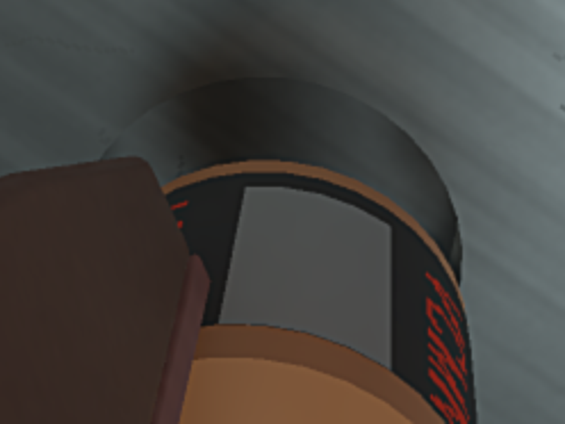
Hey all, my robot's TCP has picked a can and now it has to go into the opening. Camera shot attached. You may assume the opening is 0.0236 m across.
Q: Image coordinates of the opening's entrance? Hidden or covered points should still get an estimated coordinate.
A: (266, 259)
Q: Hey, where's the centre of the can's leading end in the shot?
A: (271, 325)
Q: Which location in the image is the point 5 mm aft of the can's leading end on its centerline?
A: (264, 376)
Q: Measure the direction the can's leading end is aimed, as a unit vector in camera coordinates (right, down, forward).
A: [0.00, -0.25, 0.97]
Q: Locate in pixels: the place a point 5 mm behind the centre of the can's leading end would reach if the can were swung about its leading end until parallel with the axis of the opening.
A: (264, 376)
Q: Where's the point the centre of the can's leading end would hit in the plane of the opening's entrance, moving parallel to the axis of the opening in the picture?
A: (281, 255)
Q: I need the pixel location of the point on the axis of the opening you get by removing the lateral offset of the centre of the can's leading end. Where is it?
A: (255, 330)
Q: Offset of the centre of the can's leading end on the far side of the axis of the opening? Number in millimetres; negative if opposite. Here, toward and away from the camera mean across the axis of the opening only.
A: 0
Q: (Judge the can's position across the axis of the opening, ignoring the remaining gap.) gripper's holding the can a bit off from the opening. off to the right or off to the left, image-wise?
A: to the right
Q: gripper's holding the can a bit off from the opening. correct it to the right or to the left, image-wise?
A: to the left
